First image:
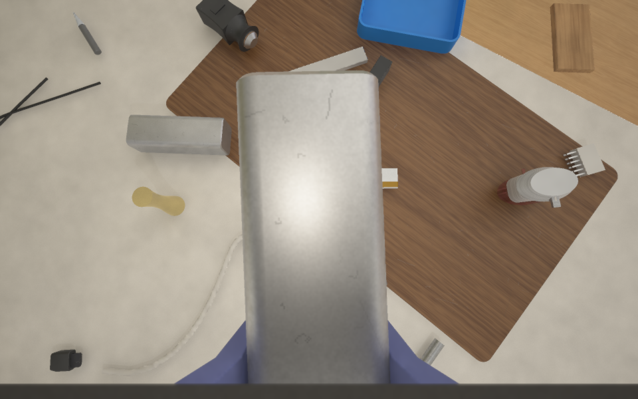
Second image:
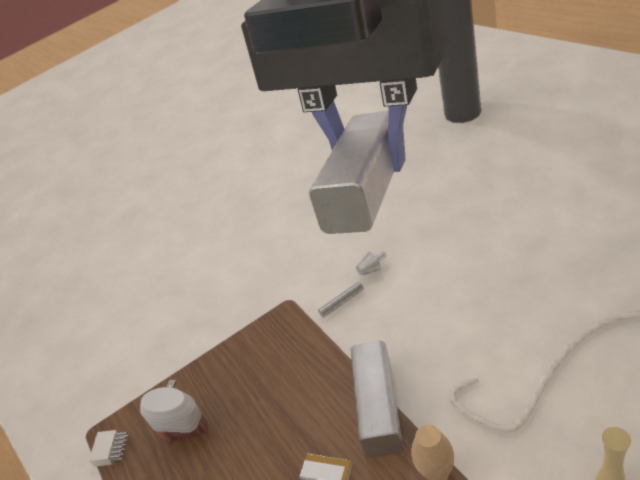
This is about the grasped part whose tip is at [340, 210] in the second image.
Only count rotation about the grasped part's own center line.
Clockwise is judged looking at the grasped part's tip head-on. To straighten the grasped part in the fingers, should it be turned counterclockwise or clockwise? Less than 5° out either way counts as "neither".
neither

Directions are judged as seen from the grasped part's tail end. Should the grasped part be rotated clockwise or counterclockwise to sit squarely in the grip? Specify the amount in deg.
counterclockwise, 3°

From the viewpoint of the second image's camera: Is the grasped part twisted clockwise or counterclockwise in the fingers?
counterclockwise

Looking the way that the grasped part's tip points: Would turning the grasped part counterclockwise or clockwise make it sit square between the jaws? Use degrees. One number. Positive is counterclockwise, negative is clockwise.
+3
